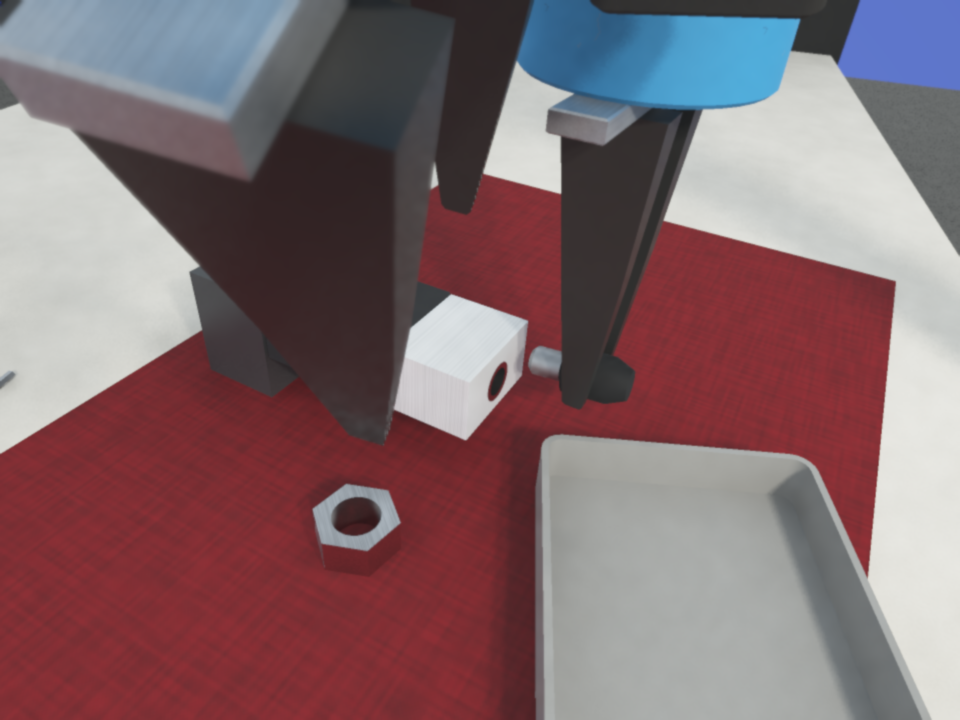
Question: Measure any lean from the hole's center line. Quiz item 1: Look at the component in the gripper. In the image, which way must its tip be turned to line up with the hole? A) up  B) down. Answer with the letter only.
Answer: A

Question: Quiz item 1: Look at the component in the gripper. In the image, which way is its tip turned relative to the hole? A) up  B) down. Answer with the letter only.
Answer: B

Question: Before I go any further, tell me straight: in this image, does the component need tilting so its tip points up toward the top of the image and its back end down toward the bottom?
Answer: Yes

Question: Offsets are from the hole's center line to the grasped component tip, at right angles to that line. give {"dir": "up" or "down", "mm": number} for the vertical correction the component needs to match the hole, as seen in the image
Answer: {"dir": "down", "mm": 13}

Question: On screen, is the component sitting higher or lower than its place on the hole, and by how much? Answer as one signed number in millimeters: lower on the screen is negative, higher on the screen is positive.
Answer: +13 mm

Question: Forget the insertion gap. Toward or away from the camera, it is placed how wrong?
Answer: Too far away from the camera

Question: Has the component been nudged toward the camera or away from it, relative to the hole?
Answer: Away from it

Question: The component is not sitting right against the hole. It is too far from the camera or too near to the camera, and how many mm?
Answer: Too far from the camera, by 5 mm.
